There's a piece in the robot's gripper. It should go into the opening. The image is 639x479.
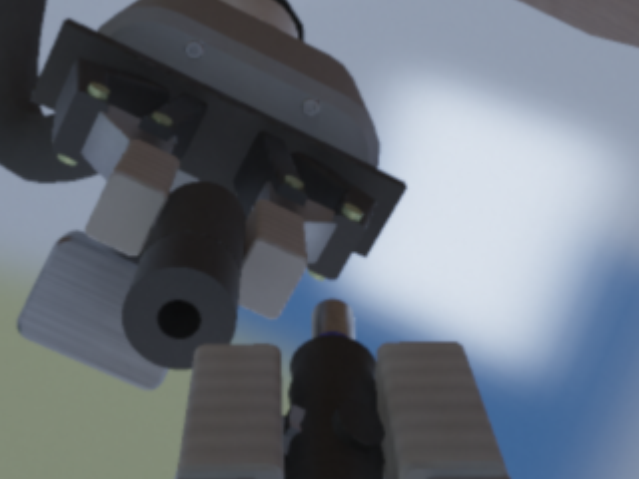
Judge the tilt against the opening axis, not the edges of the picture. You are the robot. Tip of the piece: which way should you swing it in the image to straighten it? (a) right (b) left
b
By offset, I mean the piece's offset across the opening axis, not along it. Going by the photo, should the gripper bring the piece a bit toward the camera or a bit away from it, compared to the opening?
A bit away from the camera, 3.0 mm.
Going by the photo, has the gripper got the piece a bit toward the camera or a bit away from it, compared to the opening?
A bit toward the camera, 3.0 mm.
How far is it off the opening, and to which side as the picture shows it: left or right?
23.1 mm to the right
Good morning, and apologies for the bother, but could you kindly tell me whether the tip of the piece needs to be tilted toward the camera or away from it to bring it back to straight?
Away
